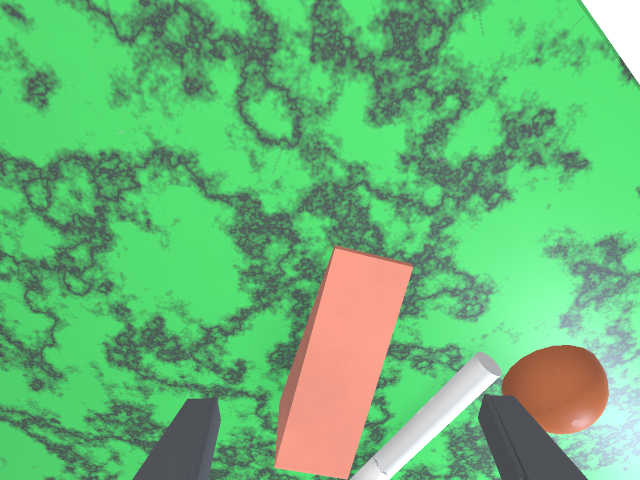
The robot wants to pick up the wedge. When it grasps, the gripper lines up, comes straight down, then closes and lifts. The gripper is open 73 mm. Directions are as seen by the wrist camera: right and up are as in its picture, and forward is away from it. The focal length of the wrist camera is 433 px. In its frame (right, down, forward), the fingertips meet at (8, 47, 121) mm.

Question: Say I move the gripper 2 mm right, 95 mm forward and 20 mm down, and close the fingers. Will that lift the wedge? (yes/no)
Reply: no
